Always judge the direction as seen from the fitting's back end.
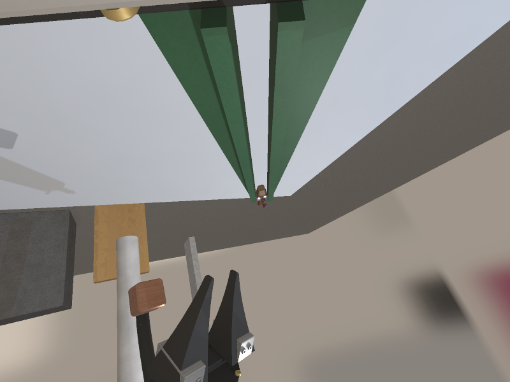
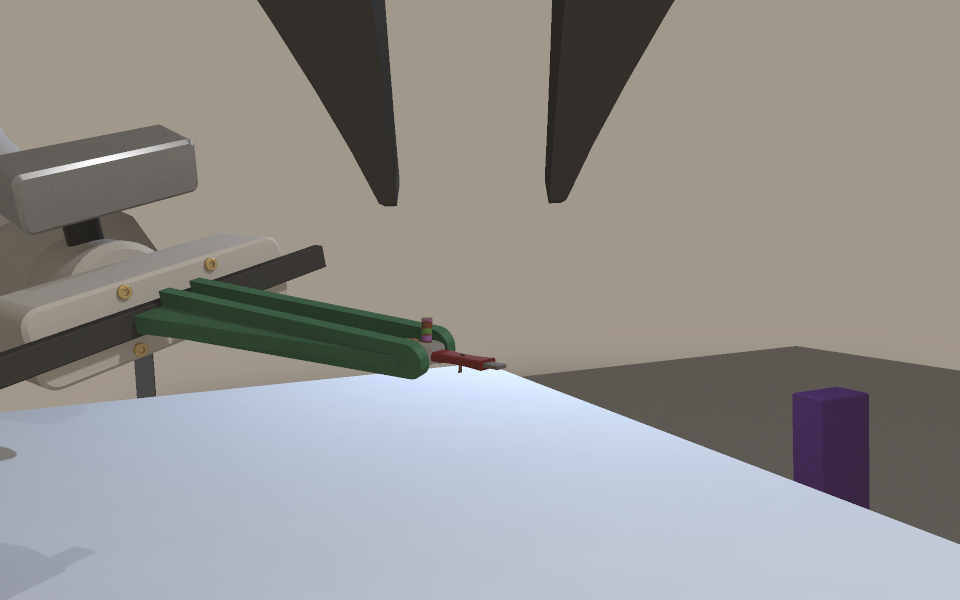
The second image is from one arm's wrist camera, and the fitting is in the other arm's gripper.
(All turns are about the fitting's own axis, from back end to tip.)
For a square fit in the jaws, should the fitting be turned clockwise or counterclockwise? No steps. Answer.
clockwise
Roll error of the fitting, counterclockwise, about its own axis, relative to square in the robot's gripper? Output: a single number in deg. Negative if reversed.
14
